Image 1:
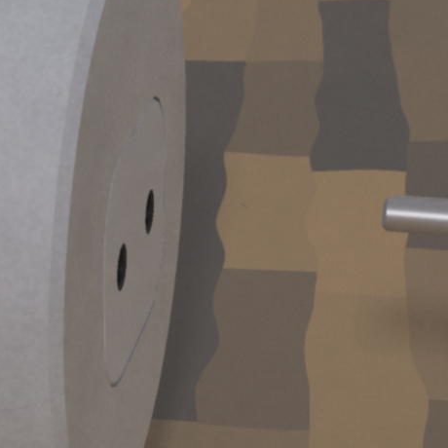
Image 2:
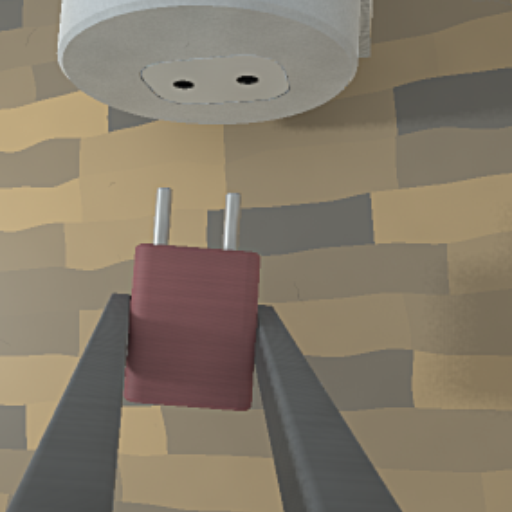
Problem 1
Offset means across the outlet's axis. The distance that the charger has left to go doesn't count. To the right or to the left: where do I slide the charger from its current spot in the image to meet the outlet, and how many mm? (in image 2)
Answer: To the right, 2.3 mm
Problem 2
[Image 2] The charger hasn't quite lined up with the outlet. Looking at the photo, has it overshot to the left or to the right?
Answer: It has overshot to the left.
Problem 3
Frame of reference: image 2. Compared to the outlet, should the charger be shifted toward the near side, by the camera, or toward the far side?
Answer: Toward the far side, 6.7 mm.
